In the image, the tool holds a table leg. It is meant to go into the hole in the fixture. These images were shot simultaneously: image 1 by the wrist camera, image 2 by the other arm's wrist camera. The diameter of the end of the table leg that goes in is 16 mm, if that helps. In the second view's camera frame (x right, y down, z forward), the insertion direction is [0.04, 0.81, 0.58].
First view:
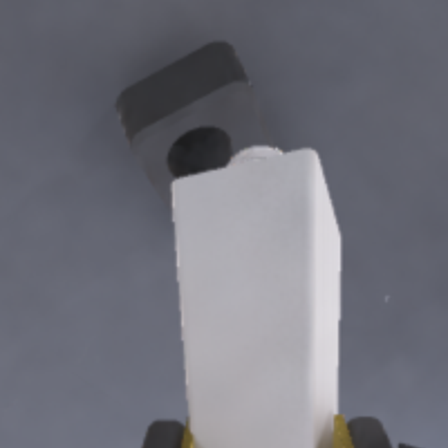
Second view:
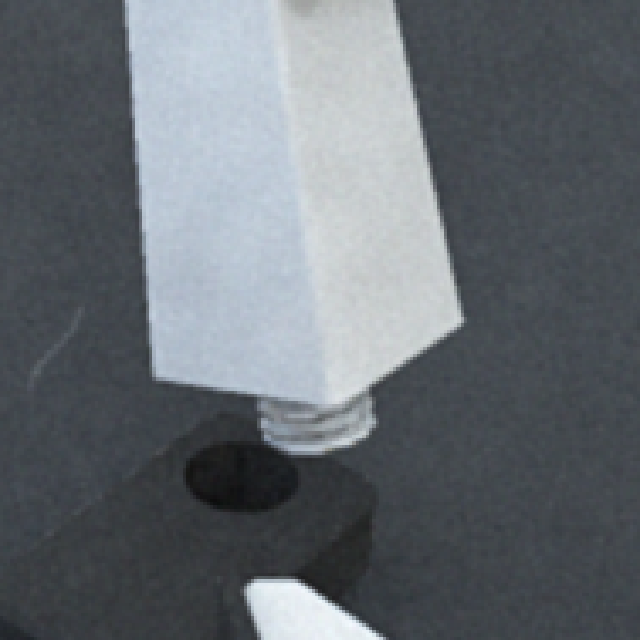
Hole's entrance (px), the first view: (200, 155)
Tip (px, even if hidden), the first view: (259, 170)
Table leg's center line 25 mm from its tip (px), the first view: (261, 259)
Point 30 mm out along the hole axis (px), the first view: (239, 251)
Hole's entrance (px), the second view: (241, 476)
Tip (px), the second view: (318, 431)
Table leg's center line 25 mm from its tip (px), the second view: (294, 265)
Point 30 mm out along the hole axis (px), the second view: (250, 310)
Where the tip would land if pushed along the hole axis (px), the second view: (312, 504)
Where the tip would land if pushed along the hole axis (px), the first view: (241, 128)
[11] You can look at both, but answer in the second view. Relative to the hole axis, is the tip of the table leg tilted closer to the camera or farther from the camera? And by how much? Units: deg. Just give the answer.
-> 14° closer
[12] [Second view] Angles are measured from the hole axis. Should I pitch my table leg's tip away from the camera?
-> Yes.
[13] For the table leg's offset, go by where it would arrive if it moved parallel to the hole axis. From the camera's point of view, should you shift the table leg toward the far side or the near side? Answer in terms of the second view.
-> The far side
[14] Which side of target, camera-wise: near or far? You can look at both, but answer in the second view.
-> Near.
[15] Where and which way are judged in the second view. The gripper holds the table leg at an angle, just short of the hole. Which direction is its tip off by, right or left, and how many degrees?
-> Right, 12 degrees
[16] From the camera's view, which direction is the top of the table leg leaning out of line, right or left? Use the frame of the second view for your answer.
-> Left
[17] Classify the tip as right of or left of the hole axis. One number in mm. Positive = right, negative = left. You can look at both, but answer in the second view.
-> 11
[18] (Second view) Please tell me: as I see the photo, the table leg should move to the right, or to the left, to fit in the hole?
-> To the left
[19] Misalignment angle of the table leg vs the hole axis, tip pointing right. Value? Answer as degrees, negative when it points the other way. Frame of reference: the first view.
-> 17
